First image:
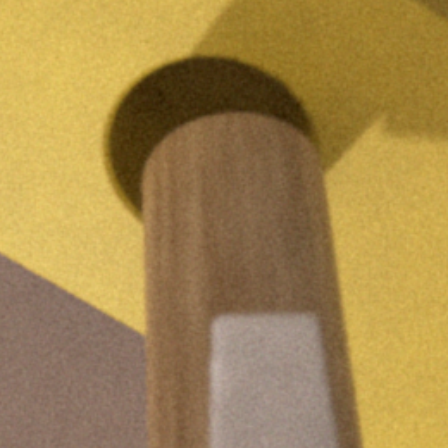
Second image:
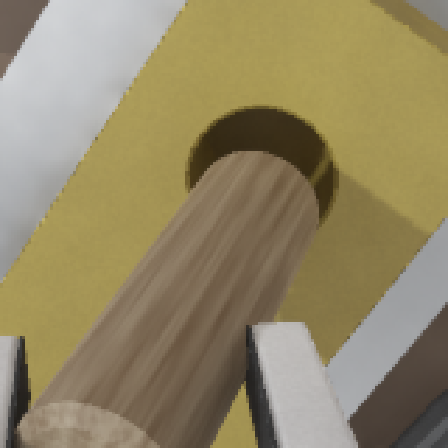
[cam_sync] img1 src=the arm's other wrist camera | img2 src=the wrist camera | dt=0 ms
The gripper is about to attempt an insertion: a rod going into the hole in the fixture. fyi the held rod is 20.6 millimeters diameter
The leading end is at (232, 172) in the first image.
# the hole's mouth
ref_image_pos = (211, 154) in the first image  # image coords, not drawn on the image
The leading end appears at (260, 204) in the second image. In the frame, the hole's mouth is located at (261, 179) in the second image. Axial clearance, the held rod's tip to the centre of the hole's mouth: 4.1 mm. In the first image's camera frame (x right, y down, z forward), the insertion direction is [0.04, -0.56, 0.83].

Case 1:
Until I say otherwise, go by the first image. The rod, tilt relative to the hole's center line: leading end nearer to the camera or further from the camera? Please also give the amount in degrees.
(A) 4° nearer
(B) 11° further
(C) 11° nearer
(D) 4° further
C
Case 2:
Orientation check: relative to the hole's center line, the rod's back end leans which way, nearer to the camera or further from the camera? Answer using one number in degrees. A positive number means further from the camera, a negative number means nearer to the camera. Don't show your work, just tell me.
11
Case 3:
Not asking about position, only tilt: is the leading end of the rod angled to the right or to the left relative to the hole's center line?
left
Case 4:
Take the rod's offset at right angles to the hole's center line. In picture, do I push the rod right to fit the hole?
No
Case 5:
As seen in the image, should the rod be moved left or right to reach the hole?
Left
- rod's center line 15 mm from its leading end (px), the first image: (240, 264)
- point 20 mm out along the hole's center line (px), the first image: (196, 244)
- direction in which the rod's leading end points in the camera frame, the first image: [-0.07, -0.72, 0.69]
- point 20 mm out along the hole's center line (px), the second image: (255, 222)
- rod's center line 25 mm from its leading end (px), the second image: (215, 279)
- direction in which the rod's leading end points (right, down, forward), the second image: [0.35, -0.44, 0.83]
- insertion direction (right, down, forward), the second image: [0.14, -0.34, 0.93]
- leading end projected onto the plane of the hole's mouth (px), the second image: (261, 195)
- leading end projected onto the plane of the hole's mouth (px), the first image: (235, 155)
